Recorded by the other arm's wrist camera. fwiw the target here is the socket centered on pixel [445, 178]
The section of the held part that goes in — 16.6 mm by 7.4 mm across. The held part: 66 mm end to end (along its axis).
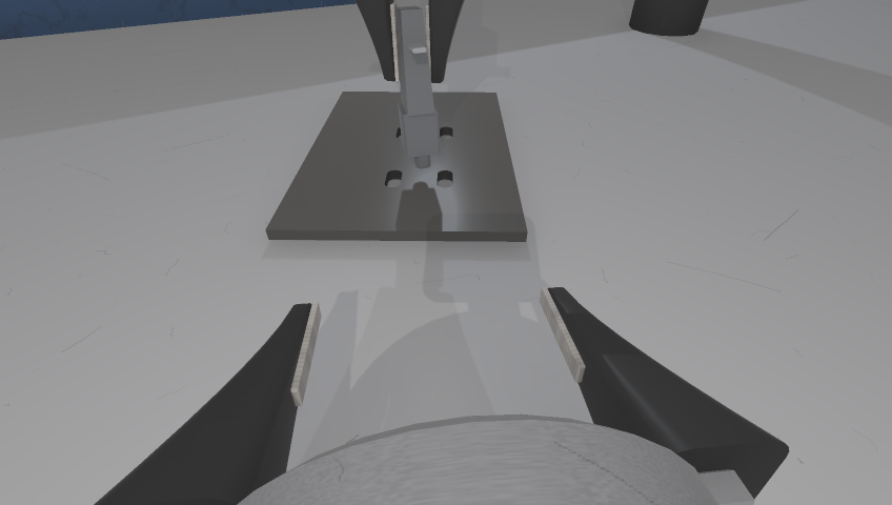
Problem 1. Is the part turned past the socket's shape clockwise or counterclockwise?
counterclockwise
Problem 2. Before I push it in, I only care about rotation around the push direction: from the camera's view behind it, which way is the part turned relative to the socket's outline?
Counterclockwise
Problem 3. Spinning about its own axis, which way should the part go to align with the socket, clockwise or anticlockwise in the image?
It should go clockwise.
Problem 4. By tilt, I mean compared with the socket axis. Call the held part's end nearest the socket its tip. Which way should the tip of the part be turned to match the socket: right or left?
Left
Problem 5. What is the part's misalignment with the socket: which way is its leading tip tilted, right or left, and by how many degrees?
Right, 3 degrees
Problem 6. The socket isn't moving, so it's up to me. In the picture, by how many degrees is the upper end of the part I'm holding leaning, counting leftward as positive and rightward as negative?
3°
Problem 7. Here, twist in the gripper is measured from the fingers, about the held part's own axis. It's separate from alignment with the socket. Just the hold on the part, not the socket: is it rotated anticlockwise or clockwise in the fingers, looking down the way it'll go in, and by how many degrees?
Anticlockwise, 19°
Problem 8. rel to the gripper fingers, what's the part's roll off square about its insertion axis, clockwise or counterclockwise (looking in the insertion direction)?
counterclockwise
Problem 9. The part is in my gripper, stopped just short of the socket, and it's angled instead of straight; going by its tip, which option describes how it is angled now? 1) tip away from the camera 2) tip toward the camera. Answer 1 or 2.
2
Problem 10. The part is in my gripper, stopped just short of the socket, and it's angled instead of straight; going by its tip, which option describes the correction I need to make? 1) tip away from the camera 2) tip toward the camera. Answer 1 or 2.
1
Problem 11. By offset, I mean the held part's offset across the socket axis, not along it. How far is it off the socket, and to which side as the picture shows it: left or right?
11 mm to the left
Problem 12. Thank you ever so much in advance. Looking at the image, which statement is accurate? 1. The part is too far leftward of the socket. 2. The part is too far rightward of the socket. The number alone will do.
1
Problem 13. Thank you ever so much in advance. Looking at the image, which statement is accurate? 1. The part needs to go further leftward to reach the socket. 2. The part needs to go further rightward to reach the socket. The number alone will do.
2
